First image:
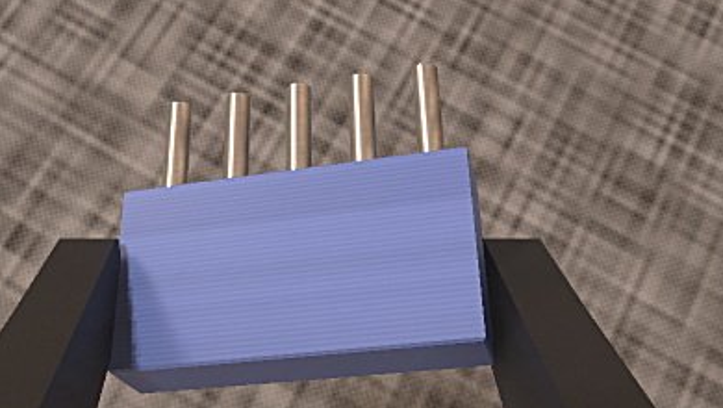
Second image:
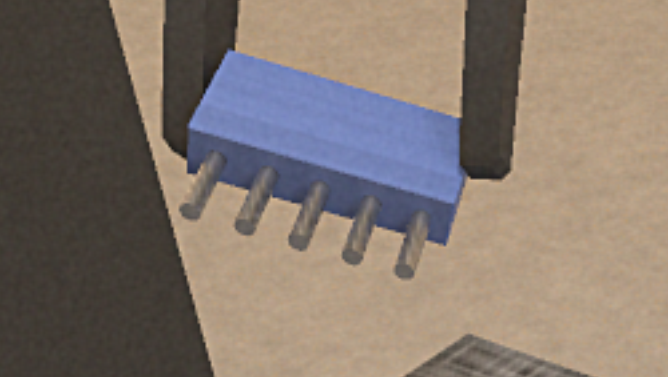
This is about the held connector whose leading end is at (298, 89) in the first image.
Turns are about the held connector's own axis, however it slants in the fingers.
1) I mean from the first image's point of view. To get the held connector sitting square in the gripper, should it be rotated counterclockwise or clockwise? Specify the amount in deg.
clockwise, 16 deg

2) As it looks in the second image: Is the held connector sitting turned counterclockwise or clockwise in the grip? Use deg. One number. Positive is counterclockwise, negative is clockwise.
-16

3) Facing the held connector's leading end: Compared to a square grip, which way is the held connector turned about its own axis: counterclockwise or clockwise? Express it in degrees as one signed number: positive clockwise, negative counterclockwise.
16

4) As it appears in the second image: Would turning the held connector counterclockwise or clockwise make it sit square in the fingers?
counterclockwise

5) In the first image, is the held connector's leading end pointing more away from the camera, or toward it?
away

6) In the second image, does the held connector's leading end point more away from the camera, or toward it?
toward
